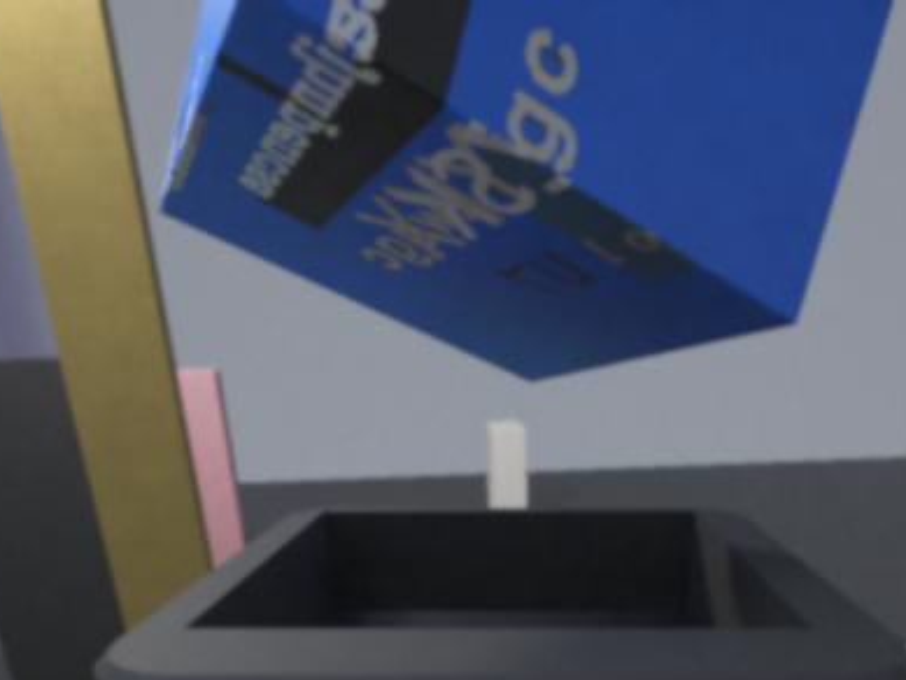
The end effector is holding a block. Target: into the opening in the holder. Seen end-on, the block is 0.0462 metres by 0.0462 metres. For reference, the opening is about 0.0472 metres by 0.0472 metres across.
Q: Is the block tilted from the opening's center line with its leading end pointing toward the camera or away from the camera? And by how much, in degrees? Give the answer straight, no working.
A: 17° toward

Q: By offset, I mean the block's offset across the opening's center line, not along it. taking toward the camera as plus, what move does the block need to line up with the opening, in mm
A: +5.6 mm

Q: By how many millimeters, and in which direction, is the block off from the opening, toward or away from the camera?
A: 5.6 mm away from the camera

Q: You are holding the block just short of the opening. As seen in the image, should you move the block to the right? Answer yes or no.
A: Yes

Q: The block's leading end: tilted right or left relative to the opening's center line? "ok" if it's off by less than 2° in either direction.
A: Left

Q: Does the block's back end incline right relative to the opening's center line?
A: Yes

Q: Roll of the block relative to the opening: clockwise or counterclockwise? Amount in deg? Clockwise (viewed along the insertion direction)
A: 27° counterclockwise

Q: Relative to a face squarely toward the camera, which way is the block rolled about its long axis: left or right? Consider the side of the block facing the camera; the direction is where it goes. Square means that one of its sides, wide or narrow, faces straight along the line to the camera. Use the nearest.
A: Right

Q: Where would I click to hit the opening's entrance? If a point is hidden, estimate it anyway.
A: (505, 555)

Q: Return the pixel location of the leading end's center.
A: (445, 263)

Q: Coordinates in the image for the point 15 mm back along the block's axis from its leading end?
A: (488, 98)

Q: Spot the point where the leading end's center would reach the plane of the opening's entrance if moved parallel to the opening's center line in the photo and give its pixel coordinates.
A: (455, 543)

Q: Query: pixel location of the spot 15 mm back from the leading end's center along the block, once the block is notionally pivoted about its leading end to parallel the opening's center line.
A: (439, 67)
